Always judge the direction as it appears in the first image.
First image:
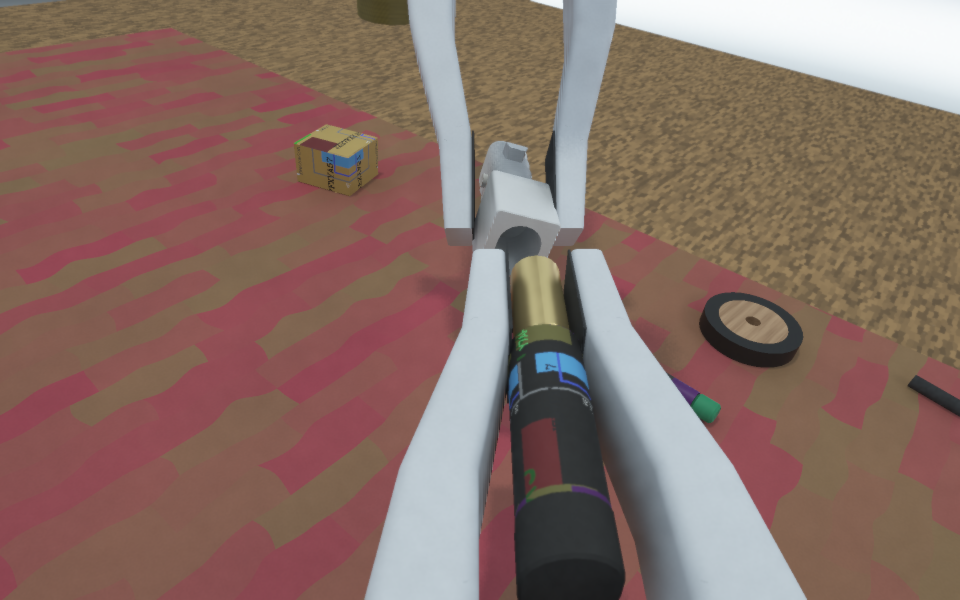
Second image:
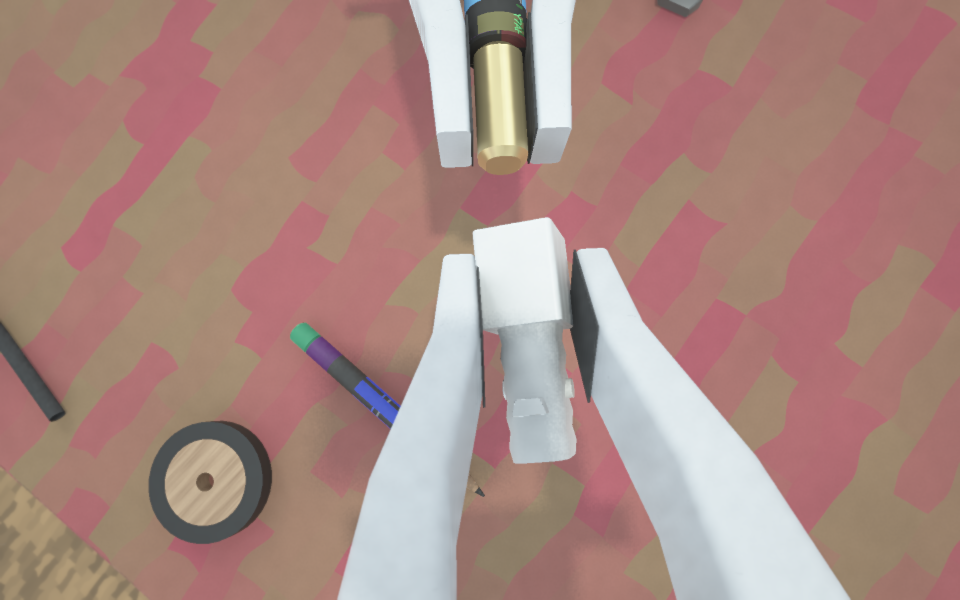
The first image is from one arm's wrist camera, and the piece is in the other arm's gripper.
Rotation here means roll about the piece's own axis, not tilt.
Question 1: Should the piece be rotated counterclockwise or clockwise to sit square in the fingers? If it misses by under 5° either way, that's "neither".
counterclockwise
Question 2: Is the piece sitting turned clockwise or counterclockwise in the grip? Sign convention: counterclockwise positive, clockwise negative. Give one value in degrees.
-17
